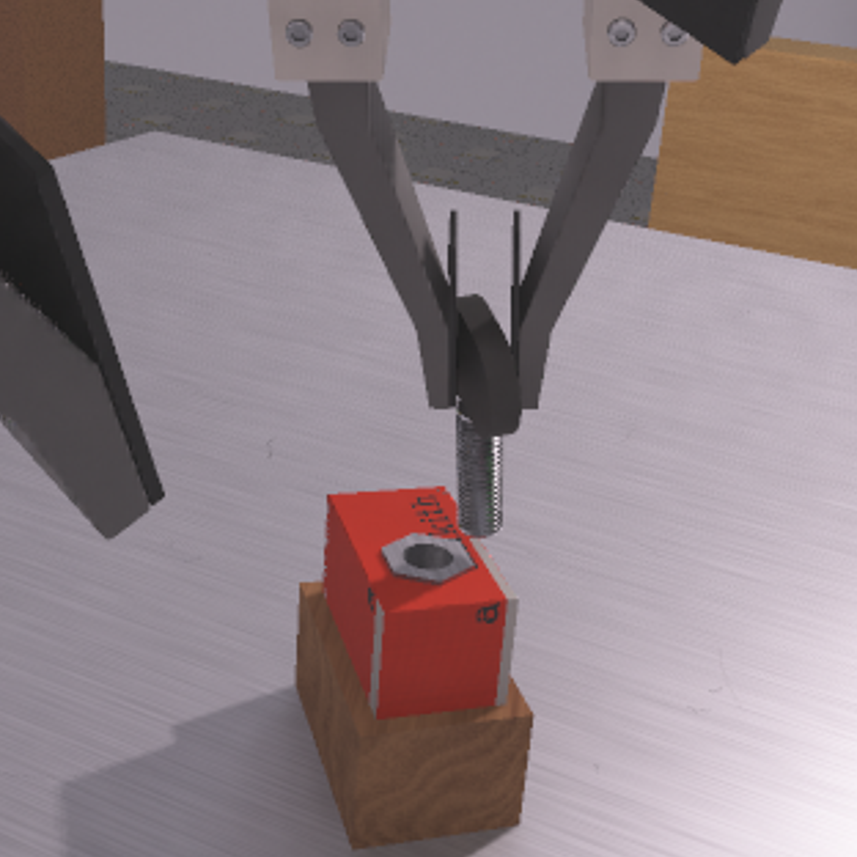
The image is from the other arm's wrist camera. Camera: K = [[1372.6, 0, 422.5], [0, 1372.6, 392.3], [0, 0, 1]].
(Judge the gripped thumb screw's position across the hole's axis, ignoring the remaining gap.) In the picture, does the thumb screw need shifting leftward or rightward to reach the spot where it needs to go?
It needs shifting leftward.
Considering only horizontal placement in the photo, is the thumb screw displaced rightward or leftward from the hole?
It's displaced rightward.
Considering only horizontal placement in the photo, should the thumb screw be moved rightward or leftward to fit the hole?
It should be moved leftward.
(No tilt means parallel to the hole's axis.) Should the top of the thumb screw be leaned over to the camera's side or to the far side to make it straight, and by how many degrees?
To the far side, 16 degrees.
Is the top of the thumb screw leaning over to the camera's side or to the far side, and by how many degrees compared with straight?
To the camera's side, 16 degrees.
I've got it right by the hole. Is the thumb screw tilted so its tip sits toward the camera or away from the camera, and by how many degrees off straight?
Tip away from the camera, 16°
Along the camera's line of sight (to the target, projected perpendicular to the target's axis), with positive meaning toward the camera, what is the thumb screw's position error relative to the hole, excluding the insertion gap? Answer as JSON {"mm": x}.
{"mm": -5.0}
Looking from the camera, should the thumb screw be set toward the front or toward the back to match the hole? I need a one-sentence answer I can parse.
It should be set toward the front.
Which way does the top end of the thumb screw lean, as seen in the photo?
Left
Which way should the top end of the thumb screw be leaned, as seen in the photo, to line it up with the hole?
Right
